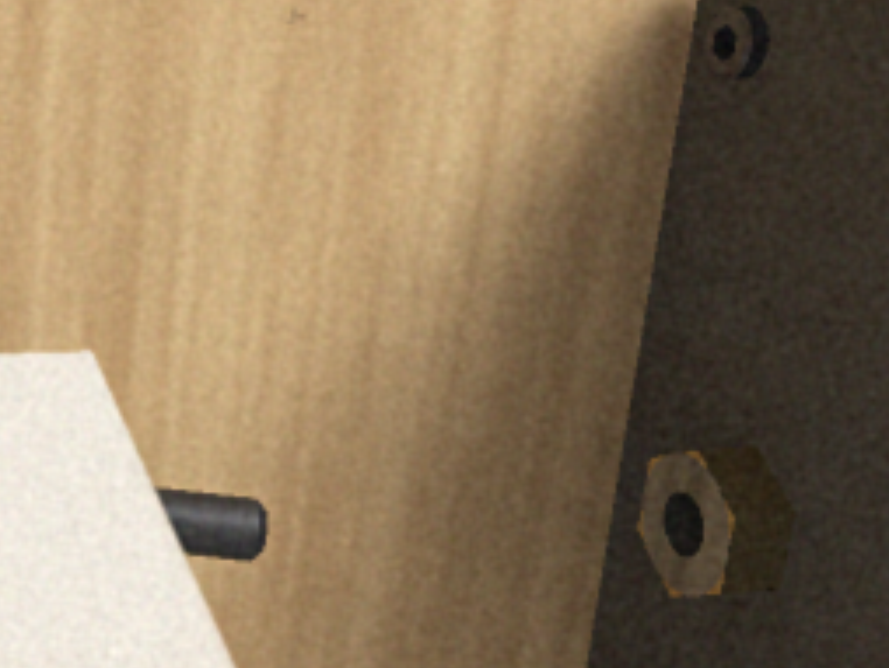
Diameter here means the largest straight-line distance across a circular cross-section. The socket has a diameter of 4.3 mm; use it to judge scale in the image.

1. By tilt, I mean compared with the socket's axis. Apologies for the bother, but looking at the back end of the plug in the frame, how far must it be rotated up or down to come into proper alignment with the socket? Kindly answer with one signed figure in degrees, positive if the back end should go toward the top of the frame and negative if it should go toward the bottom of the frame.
-11.2°
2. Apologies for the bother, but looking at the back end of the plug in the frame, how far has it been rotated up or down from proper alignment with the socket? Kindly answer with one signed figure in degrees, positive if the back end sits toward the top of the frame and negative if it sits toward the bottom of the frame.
+11.2°
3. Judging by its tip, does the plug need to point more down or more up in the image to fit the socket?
up
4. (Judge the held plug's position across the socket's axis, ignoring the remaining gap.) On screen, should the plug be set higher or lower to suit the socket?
lower
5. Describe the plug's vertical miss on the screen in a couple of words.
Too far up
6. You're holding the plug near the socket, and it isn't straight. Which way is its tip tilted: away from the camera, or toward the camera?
toward
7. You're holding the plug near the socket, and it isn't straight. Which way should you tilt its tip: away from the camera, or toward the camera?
away
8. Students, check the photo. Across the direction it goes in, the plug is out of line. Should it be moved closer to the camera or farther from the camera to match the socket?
Farther
